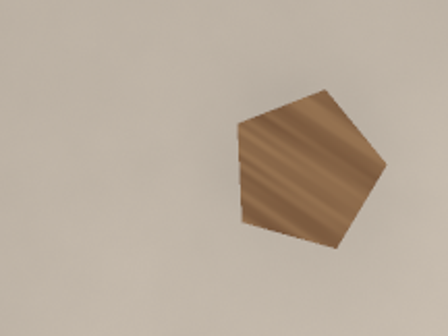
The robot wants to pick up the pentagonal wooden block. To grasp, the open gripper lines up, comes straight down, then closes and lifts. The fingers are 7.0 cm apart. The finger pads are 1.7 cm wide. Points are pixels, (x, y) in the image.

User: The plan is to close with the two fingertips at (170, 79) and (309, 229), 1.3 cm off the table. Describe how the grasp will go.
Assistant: A finger hits the pentagonal wooden block on the way in.
